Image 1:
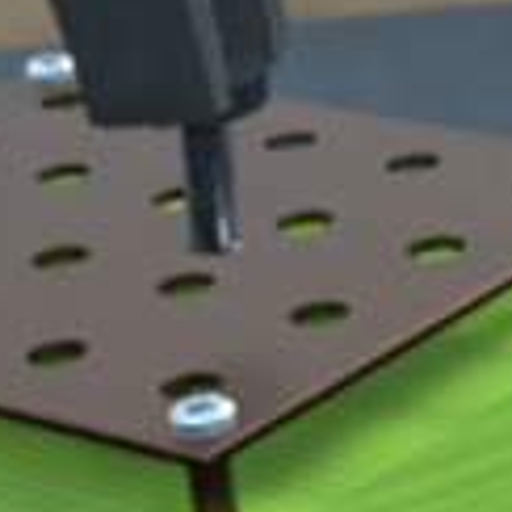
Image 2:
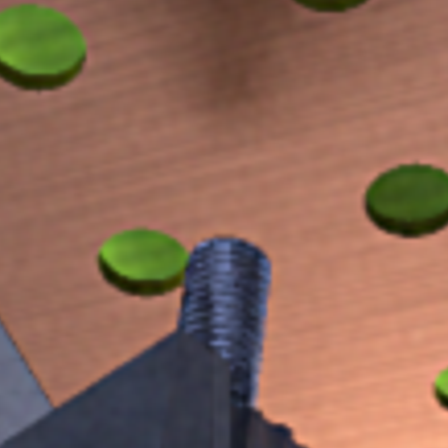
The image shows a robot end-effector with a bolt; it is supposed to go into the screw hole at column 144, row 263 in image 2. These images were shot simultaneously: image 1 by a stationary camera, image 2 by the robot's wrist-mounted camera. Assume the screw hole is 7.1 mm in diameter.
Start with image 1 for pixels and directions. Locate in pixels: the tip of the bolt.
(213,247)

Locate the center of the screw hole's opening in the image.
(319,313)

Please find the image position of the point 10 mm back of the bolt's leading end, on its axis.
(208,164)

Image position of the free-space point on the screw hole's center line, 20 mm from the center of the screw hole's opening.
(297,149)

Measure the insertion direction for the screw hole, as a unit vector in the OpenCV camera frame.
[0.08, 0.95, 0.31]

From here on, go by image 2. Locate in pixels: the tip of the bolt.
(229,264)

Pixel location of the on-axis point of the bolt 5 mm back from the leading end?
(222,318)

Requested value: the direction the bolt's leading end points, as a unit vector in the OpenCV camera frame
[0.13, -0.77, 0.63]

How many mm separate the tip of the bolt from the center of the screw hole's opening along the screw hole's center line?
9.0 mm

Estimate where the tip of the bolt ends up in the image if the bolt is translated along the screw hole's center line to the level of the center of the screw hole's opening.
(234,178)

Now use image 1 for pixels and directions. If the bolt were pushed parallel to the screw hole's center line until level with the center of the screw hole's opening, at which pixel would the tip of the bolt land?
(223,320)

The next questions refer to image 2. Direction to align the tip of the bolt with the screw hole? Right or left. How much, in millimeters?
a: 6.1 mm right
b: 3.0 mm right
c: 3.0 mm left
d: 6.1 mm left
d

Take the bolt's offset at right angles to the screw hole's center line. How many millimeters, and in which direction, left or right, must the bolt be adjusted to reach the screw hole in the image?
6.1 mm, left

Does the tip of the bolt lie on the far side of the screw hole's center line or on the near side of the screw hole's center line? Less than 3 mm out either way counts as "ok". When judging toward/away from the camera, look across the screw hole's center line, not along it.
Near side

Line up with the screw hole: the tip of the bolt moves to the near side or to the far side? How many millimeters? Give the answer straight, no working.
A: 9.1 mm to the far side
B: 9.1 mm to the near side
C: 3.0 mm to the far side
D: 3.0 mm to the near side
A

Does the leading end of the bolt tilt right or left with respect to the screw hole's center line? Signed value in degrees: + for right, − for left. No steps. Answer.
+3

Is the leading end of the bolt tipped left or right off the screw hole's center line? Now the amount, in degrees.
3° right

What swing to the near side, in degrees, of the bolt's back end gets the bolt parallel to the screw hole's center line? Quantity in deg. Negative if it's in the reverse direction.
+3

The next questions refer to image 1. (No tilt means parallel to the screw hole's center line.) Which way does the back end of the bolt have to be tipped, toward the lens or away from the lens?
Away from the lens

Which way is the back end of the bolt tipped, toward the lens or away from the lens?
Toward the lens

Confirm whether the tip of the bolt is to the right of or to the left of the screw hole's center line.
Left

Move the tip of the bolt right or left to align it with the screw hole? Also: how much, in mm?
10.7 mm right

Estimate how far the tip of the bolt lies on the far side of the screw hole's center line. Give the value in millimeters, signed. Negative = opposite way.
+2.4
